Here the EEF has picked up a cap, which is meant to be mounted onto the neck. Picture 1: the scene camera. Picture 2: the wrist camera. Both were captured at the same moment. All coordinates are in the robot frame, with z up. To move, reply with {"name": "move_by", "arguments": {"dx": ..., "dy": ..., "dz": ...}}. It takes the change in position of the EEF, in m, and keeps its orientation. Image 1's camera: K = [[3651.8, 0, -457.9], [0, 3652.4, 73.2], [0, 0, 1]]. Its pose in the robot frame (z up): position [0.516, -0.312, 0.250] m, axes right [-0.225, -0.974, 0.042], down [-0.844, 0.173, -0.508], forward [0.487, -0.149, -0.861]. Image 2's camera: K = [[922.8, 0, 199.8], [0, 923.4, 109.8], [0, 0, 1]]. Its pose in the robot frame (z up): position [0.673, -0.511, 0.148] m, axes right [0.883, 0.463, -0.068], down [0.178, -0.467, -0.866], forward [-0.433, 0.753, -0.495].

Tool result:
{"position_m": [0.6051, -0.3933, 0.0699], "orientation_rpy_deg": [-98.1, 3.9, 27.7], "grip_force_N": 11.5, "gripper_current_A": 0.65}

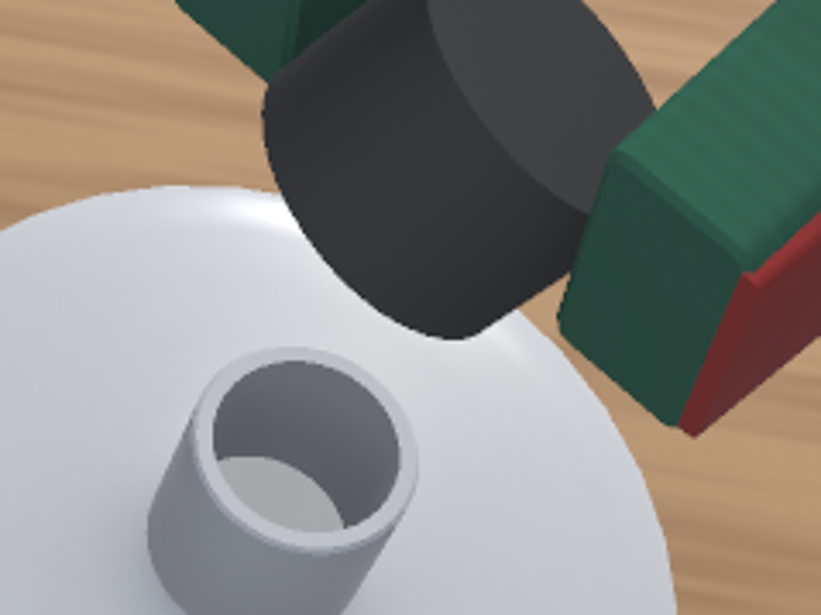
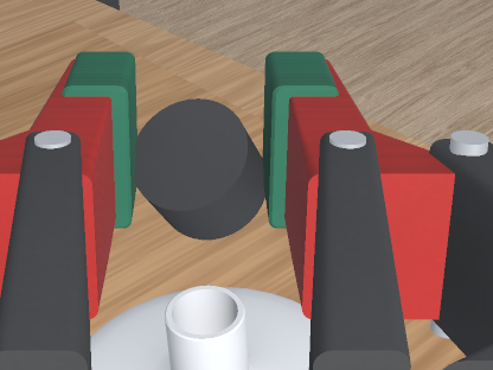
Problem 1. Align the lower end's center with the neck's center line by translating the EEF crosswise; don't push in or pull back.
{"name": "move_by", "arguments": {"dx": -0.0033, "dy": -0.0009, "dz": 0.0000}}
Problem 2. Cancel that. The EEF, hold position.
{"name": "move_by", "arguments": {"dx": 0.0000, "dy": 0.0000, "dz": 0.0000}}
